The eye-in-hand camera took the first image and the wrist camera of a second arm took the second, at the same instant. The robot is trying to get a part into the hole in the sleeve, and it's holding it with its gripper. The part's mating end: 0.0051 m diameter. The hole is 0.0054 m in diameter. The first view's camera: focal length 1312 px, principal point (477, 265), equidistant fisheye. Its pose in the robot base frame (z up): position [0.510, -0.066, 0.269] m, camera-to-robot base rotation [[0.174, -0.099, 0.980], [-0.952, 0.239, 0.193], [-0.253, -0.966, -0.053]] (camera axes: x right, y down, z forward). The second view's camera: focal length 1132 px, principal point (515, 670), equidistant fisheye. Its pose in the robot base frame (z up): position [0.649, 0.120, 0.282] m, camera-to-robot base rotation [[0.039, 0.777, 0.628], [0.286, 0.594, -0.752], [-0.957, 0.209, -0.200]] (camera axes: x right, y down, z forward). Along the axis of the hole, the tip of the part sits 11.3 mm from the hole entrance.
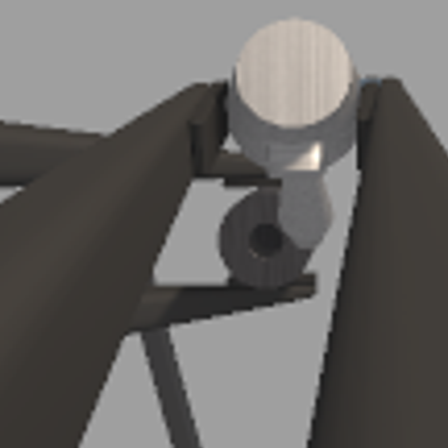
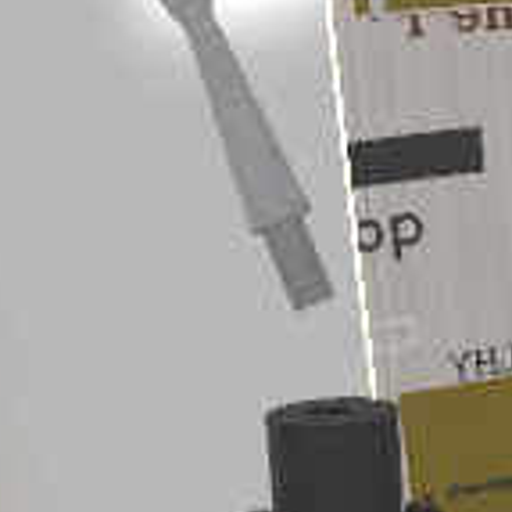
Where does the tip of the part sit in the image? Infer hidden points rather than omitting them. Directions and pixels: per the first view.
(307, 233)
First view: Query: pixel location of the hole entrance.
(265, 240)
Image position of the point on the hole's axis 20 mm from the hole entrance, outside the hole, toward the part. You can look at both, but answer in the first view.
(251, 257)
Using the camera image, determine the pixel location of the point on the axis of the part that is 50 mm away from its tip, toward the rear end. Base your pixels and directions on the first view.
(297, 124)
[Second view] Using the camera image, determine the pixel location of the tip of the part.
(315, 304)
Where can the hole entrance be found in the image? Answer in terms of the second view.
(332, 410)
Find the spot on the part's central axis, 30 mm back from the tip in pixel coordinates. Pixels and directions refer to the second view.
(219, 73)
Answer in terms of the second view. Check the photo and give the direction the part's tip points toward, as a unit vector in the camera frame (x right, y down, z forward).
[0.36, 0.86, 0.37]
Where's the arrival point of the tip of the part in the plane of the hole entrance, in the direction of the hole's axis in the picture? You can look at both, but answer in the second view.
(320, 398)
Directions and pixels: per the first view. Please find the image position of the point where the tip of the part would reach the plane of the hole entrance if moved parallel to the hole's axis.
(312, 225)
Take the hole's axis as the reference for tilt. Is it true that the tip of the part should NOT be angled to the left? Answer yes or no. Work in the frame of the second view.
no
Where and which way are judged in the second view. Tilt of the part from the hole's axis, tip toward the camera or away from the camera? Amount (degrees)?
toward, 6°
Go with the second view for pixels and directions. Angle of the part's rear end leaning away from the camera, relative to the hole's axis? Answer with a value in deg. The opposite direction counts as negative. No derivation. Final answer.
+6
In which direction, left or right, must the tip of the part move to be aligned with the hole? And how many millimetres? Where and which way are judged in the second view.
right, 1.2 mm
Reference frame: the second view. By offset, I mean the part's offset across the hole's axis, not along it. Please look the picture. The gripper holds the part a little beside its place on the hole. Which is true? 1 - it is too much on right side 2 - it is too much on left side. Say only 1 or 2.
2
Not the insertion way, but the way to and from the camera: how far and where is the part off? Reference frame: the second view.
7.7 mm too far from the camera
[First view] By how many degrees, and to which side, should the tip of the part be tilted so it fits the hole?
3° to the right
